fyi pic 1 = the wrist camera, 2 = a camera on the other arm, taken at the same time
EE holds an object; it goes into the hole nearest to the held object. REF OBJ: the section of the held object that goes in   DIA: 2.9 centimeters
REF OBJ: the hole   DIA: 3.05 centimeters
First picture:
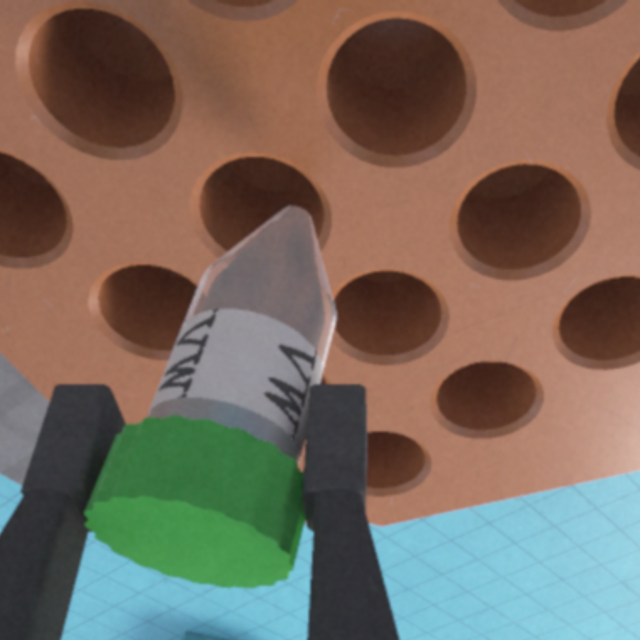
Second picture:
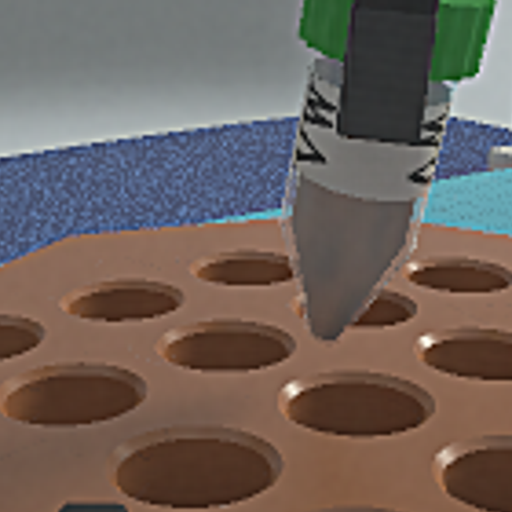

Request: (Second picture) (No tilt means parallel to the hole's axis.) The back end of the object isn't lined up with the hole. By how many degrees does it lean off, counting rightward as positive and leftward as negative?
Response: +10°
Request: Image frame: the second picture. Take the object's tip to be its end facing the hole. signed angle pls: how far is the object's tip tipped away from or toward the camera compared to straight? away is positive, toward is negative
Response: +9°
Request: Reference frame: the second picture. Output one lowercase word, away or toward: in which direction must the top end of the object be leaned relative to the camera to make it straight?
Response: away
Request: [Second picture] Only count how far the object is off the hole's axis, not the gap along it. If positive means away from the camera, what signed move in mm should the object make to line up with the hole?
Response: -9.6 mm
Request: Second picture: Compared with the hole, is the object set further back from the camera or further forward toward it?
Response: Further back
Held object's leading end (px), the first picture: (296, 218)
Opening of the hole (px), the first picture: (261, 217)
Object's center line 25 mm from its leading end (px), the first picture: (269, 300)
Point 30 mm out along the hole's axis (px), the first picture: (246, 295)
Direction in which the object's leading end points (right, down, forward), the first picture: [0.16, -0.82, 0.55]
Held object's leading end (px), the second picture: (324, 336)
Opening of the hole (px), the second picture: (356, 401)
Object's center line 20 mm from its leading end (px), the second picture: (341, 256)
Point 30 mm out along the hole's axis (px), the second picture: (361, 269)
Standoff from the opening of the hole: 11.3 mm
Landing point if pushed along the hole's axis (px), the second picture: (322, 382)
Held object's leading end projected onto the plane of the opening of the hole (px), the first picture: (299, 191)
